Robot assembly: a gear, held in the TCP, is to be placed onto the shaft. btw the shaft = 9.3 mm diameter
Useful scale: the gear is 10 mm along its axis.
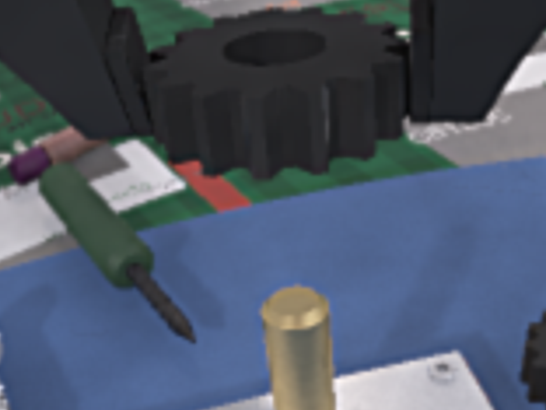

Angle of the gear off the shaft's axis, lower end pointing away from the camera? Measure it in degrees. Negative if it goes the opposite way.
0
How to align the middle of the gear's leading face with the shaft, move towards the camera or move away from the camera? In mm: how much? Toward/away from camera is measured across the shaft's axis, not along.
Towards, 1.2 mm
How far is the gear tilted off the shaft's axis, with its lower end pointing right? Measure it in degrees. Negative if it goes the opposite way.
0
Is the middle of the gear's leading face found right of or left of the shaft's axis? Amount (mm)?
Right, 0.4 mm
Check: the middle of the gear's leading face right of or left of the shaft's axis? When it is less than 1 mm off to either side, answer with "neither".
neither
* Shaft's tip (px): (294, 300)
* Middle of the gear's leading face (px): (281, 120)
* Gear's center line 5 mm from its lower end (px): (278, 83)
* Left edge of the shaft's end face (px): (269, 303)
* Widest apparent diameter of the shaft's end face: 50 px
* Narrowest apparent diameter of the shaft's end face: 29 px
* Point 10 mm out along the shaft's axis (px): (288, 239)
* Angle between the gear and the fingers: 24 degrees
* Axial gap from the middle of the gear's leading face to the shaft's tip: 26.4 mm
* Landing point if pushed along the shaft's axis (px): (297, 295)
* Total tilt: 0 degrees
